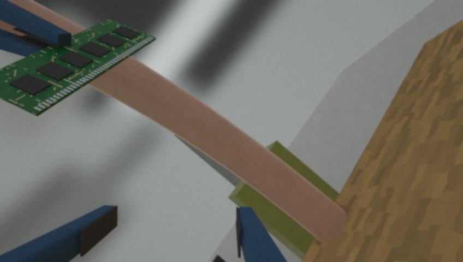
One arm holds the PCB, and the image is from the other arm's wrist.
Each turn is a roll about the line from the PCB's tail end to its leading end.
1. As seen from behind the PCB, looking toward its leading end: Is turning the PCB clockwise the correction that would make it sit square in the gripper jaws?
no

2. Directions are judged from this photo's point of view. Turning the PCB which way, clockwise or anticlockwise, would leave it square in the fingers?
clockwise

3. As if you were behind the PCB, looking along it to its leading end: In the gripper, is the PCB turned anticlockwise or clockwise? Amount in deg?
clockwise, 16°

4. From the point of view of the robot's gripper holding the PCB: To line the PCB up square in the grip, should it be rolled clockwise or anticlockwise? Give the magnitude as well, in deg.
anticlockwise, 16°
